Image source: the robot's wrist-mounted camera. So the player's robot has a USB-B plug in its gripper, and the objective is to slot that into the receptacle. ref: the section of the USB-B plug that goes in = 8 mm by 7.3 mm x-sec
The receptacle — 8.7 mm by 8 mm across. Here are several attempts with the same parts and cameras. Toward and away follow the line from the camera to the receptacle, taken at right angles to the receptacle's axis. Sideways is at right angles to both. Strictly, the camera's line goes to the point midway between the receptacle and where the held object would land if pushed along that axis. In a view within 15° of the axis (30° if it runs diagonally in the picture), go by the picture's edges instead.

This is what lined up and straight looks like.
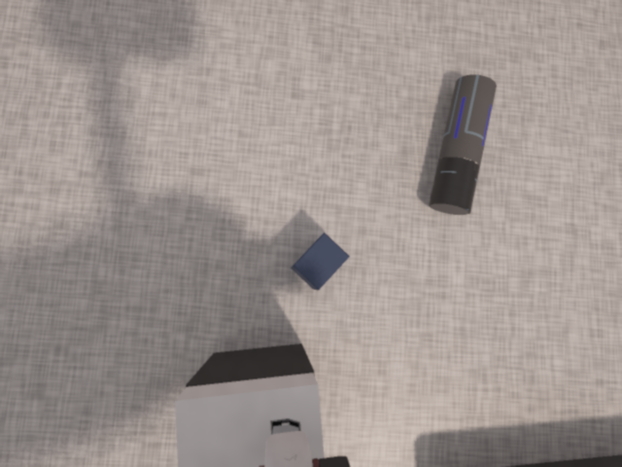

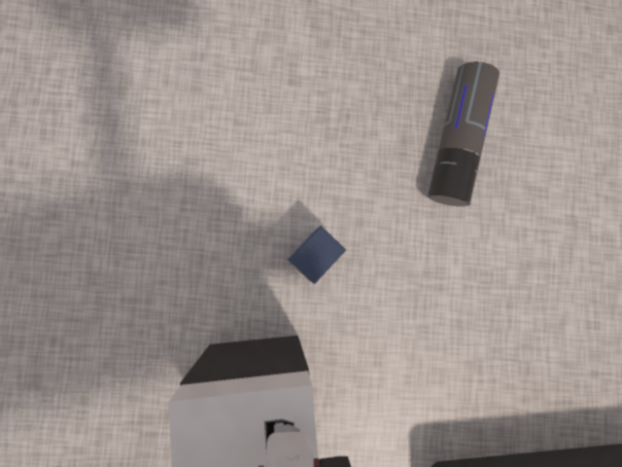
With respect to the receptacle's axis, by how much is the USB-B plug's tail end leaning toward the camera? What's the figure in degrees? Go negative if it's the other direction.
3
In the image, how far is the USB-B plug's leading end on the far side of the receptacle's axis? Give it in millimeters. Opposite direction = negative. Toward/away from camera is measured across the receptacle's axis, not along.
0
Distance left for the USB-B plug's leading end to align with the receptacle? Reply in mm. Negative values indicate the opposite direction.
2
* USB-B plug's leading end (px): (286, 439)
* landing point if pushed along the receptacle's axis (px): (286, 434)
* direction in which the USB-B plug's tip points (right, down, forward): [-0.09, 0.13, 0.99]

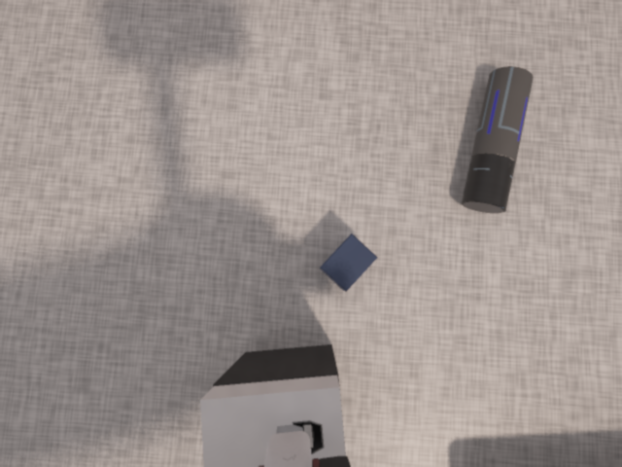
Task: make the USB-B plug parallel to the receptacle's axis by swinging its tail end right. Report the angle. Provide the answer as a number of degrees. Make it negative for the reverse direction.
-2
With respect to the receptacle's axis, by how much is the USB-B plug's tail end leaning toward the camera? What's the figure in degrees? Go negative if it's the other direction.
1
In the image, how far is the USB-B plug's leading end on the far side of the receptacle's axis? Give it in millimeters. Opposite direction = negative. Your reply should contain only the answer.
0
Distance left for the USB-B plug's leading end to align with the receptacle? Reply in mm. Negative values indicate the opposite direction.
-5
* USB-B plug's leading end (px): (291, 439)
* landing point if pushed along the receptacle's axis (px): (291, 434)
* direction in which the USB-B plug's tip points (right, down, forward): [-0.04, 0.13, 0.99]

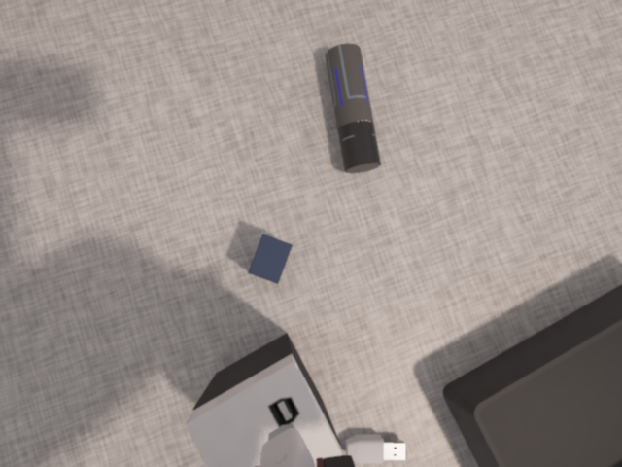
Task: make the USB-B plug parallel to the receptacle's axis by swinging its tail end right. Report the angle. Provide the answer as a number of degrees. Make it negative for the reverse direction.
0
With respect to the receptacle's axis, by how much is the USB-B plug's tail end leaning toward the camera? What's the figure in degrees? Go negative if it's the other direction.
0
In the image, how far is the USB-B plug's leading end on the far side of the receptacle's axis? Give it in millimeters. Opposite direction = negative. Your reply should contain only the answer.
0
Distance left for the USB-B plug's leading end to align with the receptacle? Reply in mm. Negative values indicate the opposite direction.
0
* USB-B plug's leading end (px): (286, 439)
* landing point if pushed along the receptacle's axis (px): (284, 411)
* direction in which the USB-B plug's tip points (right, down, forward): [-0.09, 0.13, 0.99]

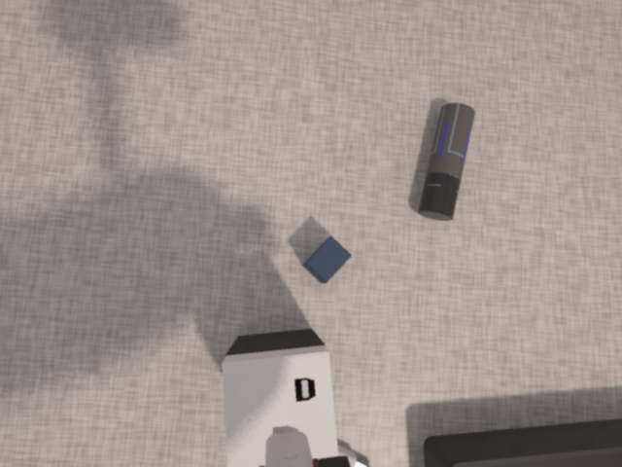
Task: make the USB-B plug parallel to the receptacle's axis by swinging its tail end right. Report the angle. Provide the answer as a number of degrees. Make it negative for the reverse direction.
0
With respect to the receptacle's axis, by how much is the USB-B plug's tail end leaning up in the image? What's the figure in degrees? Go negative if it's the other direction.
1
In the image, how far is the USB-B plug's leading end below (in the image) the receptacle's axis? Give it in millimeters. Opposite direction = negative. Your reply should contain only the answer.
4
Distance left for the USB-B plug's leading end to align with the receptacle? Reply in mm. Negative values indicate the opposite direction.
-9
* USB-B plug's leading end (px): (286, 440)
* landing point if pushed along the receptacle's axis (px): (283, 399)
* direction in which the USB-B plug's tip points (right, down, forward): [-0.10, 0.15, 0.98]

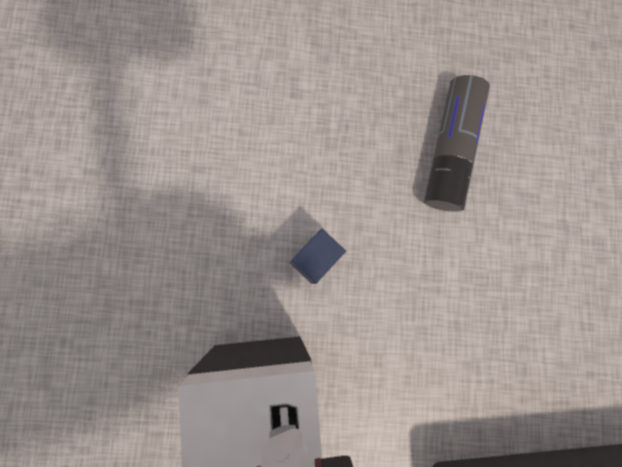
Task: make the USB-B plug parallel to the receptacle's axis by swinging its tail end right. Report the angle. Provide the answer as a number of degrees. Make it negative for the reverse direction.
0
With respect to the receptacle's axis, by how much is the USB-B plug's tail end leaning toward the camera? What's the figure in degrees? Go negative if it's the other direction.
0
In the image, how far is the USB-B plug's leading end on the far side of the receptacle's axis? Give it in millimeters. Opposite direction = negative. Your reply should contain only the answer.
3
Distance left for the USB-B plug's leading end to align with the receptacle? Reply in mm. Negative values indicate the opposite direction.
0
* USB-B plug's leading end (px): (286, 439)
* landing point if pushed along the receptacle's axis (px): (285, 428)
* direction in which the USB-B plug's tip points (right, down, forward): [-0.09, 0.13, 0.99]

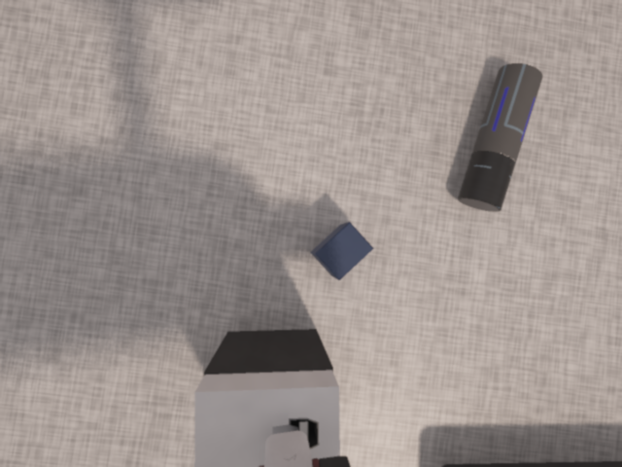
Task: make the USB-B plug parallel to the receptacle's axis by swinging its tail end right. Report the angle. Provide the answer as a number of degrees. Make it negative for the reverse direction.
-1
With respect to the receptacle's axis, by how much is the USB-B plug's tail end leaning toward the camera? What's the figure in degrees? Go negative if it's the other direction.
5
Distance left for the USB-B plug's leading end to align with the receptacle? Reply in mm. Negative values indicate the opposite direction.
-5
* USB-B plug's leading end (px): (286, 439)
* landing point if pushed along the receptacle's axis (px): (286, 436)
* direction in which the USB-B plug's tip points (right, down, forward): [-0.09, 0.13, 0.99]

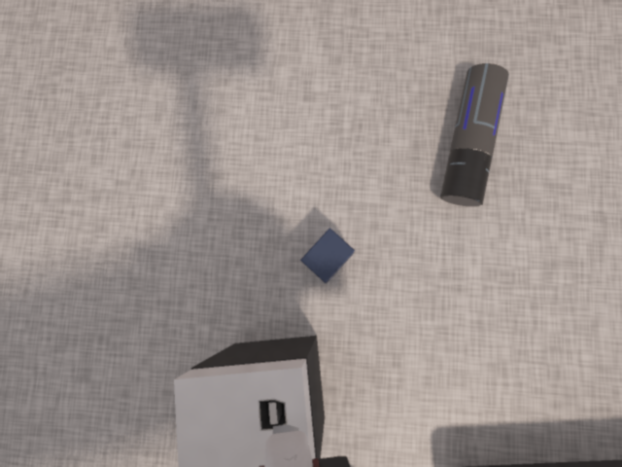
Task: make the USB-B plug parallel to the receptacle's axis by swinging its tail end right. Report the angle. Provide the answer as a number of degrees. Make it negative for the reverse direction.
-8
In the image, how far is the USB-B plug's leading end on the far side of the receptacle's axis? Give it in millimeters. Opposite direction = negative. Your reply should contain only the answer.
0
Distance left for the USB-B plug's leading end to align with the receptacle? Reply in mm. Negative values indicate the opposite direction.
7
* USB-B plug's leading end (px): (286, 439)
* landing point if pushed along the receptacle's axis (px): (291, 425)
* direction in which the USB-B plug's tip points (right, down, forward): [-0.09, 0.13, 0.99]
